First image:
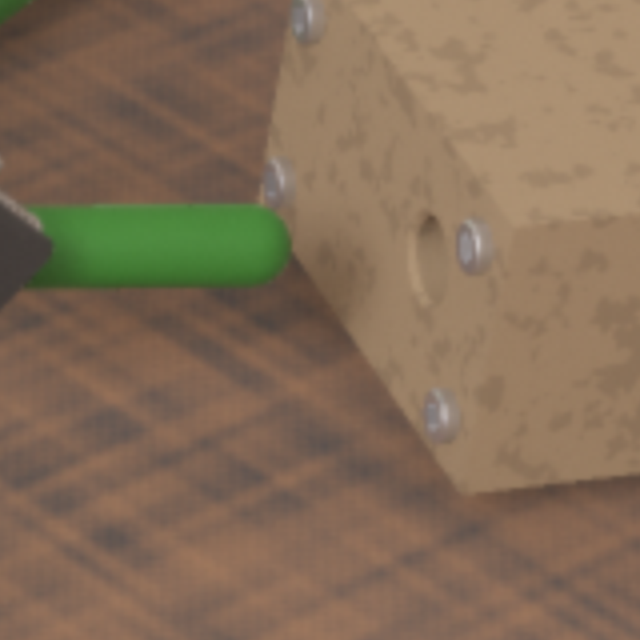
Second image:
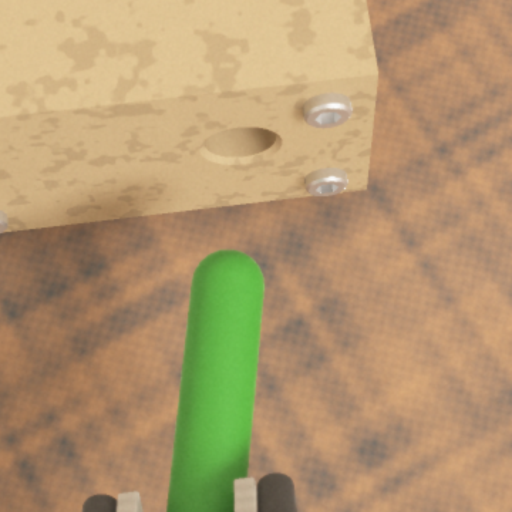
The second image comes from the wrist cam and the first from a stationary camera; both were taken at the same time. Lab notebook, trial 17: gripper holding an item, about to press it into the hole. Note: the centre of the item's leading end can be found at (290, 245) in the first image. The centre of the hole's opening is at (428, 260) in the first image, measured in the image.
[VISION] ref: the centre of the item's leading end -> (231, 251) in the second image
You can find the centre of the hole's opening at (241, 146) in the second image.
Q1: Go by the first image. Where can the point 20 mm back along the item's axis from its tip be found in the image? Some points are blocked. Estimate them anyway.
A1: (83, 247)
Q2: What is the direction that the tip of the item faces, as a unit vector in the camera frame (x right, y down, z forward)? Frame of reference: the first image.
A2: [1.00, -0.01, 0.04]
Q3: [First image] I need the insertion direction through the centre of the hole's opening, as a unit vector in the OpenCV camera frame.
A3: [0.97, -0.14, 0.19]
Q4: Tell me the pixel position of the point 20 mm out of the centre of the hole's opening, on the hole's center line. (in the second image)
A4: (260, 309)
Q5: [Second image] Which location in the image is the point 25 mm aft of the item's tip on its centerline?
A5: (208, 478)
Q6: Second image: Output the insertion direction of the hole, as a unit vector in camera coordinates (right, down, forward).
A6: [-0.13, -0.94, 0.32]
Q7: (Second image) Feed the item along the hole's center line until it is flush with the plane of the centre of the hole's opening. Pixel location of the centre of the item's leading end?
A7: (219, 141)
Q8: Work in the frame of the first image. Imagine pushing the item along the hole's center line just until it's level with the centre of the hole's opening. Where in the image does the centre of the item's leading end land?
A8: (421, 230)
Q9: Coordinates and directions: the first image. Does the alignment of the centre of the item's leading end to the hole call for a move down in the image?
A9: Yes
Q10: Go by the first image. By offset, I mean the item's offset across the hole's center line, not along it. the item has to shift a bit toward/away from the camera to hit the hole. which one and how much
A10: toward, 0.9 mm
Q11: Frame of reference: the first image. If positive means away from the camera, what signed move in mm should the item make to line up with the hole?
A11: -0.9 mm
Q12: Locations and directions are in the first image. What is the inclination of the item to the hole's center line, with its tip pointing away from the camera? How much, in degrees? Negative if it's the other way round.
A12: -9.7
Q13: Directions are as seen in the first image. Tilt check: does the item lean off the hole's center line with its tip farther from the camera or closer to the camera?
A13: Closer
